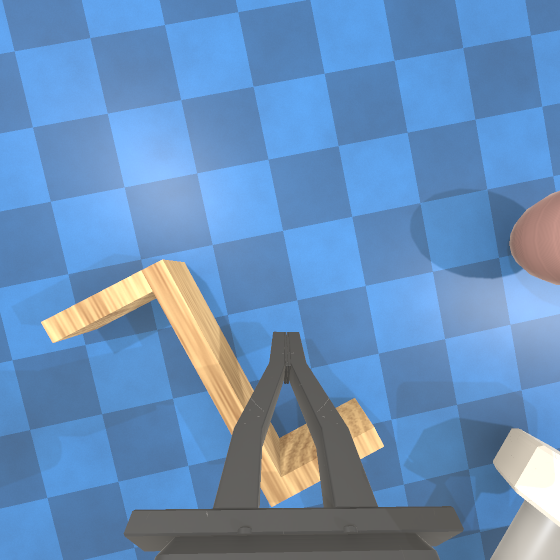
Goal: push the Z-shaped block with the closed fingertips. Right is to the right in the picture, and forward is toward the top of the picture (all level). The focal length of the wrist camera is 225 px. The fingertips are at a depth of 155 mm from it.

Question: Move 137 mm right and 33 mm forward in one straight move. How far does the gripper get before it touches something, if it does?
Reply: All the way

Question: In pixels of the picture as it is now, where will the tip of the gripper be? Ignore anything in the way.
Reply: [479, 293]

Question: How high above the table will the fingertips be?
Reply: 16 mm
